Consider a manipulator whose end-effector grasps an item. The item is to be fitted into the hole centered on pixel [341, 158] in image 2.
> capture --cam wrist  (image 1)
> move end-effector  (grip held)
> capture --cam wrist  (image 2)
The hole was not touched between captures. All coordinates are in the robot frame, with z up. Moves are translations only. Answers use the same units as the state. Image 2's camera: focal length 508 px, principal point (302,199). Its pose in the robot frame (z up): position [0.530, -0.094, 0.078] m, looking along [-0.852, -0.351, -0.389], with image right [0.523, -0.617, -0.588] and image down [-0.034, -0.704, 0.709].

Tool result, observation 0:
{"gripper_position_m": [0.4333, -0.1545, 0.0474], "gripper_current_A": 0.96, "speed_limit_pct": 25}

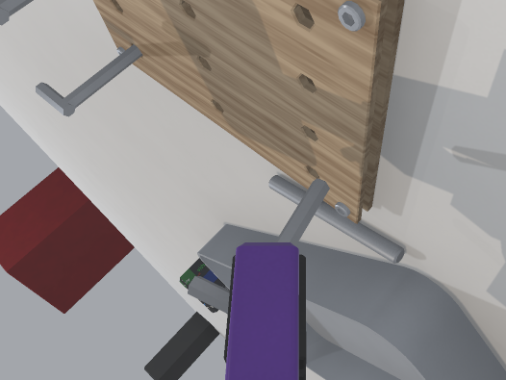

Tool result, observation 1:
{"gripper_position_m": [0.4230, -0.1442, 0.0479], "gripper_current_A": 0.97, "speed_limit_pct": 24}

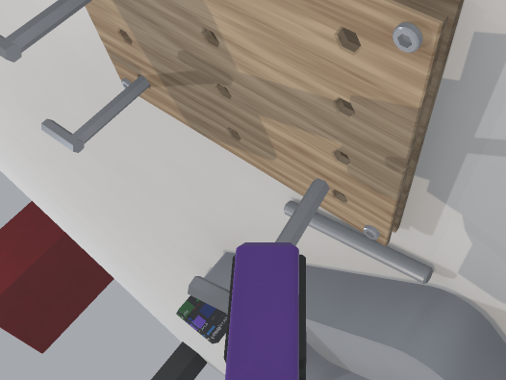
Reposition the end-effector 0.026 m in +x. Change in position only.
[0.0260, 0.0000, 0.0000]
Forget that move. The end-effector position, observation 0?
[0.4333, -0.1545, 0.0474]
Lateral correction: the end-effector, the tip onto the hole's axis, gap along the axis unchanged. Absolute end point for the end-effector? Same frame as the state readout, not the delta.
[0.4219, -0.1443, 0.0479]
